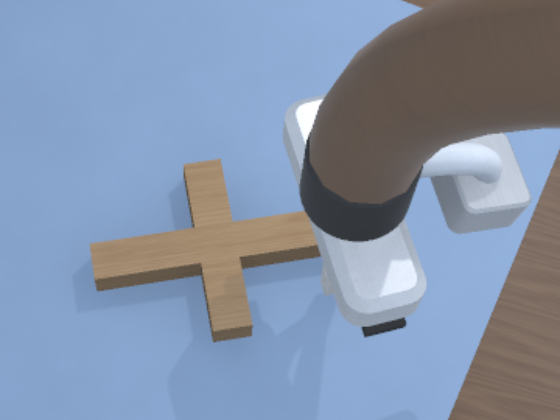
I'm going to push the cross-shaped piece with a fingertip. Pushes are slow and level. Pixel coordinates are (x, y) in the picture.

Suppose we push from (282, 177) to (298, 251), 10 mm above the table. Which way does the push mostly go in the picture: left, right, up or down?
down

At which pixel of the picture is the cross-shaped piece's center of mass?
(216, 248)

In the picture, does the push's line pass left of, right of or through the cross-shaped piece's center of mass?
Right of it

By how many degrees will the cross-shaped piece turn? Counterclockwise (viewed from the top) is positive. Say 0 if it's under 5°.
-20
